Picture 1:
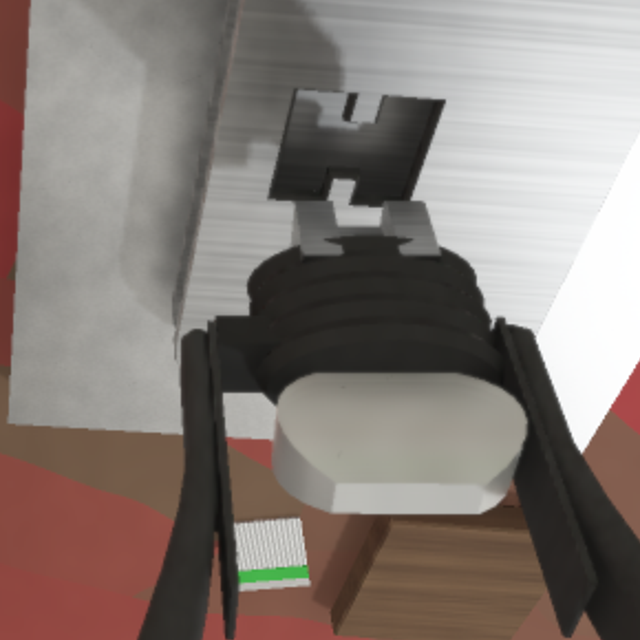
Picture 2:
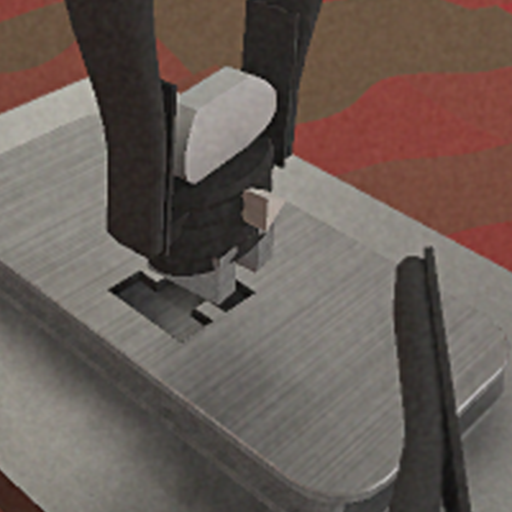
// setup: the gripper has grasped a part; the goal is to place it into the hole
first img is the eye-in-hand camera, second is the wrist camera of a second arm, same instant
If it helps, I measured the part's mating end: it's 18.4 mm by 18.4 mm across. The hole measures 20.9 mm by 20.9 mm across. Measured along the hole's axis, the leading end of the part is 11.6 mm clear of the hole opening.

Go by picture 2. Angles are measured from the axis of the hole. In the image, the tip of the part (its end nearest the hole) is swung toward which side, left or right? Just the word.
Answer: right

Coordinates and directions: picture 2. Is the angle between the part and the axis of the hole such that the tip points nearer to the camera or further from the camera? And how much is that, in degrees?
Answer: 0°

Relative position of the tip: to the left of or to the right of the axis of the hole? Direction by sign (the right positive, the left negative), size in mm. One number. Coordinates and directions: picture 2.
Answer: 5.6

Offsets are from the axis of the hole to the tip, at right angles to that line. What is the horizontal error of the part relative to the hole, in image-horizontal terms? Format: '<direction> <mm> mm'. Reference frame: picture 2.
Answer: right 5.6 mm

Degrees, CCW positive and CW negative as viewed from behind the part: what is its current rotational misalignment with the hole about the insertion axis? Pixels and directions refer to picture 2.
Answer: 7°

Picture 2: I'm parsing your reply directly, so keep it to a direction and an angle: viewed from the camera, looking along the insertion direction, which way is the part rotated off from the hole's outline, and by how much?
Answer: counterclockwise 7°

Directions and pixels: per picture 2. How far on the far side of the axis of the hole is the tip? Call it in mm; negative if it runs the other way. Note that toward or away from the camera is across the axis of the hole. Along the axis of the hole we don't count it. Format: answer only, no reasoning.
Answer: -5.7
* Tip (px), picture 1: [352, 244]
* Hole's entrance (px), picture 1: [353, 151]
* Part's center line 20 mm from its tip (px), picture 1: [375, 352]
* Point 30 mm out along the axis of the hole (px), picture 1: [392, 306]
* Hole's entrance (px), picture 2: [181, 291]
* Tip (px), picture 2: [210, 265]
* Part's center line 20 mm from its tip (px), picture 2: [211, 182]
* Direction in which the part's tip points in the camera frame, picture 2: [-0.02, 0.92, 0.40]
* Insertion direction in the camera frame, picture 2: [-0.06, 0.91, 0.41]
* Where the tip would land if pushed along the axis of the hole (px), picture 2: [207, 310]
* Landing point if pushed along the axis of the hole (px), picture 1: [339, 189]
